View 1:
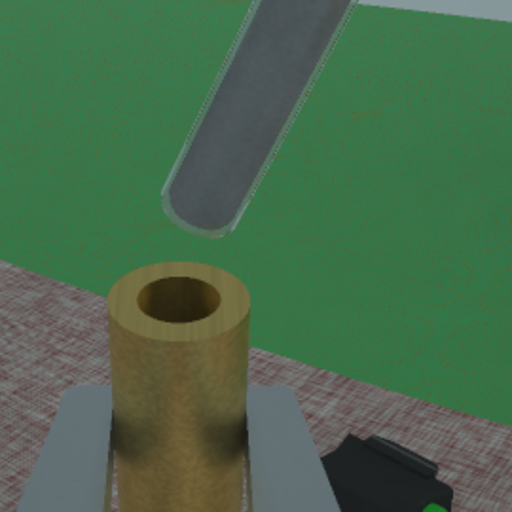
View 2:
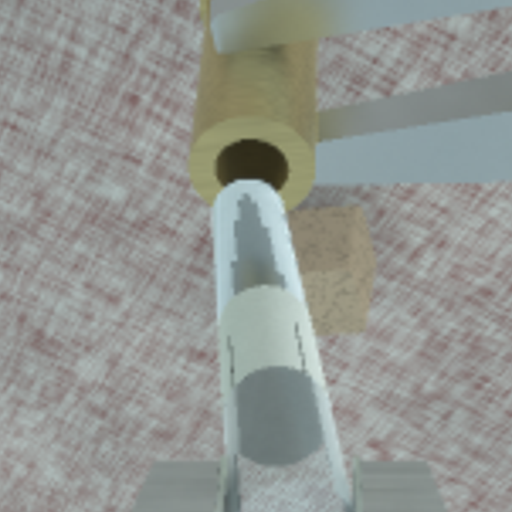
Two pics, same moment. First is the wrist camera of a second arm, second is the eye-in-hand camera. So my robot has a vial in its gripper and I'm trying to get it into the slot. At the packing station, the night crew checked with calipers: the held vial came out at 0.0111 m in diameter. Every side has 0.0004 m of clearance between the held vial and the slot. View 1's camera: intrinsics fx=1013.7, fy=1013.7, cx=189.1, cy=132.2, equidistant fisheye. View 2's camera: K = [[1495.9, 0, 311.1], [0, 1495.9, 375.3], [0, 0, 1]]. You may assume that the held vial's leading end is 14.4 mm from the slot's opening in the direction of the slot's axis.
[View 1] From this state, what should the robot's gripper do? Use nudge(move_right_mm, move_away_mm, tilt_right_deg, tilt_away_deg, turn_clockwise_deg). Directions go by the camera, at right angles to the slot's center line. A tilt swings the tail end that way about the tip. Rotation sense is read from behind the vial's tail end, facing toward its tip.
nudge(-2.5, 0.5, -22, 10, 0)
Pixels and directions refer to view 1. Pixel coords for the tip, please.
(196,212)
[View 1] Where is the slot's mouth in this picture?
(178,299)
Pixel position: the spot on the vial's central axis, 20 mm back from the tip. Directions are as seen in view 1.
(257,95)
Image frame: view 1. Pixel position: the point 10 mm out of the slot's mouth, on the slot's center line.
(178,238)
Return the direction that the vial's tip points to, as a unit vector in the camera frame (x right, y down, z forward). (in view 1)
[-0.37, 0.77, 0.52]
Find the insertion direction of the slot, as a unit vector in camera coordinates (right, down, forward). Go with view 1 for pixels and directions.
[0.00, 0.91, 0.41]
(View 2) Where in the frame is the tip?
(248,213)
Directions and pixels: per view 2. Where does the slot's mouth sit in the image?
(252,169)
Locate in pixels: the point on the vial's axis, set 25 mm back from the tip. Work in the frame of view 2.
(254,260)
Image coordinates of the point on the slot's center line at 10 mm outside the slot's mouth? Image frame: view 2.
(249,208)
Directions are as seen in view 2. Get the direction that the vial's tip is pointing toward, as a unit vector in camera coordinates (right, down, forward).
[-0.08, -0.36, 0.93]
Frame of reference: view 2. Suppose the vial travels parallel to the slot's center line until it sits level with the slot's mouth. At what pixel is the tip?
(251,156)
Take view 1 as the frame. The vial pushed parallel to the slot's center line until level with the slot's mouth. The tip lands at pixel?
(196,301)
